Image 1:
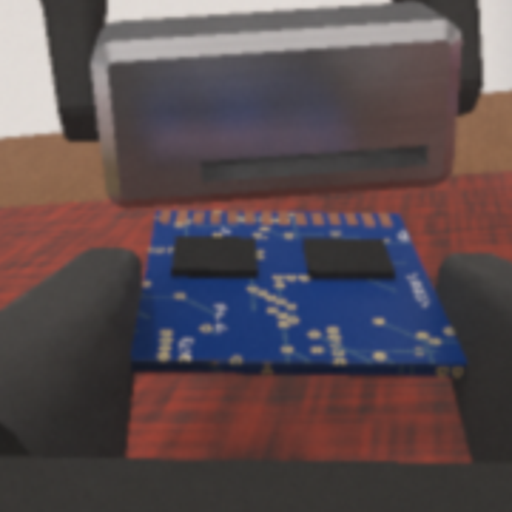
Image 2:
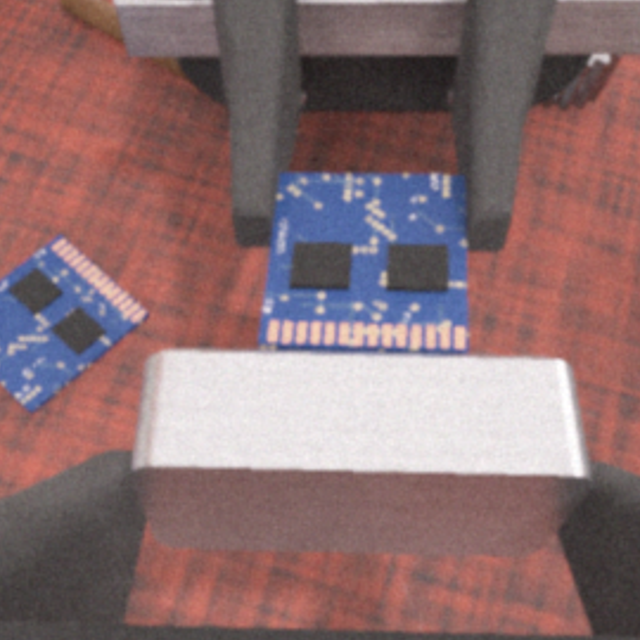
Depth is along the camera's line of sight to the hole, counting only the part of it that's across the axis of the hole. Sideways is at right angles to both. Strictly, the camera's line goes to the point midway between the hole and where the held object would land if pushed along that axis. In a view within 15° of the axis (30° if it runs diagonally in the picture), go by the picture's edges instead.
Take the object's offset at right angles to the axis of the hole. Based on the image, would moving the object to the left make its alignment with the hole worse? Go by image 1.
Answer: Yes
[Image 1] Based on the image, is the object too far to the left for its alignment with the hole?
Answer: Yes
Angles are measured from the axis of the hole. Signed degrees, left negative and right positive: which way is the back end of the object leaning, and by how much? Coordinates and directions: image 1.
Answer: -4°
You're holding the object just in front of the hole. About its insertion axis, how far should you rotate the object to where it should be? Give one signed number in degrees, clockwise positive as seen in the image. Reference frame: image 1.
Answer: -4°
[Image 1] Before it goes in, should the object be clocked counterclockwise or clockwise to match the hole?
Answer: counterclockwise
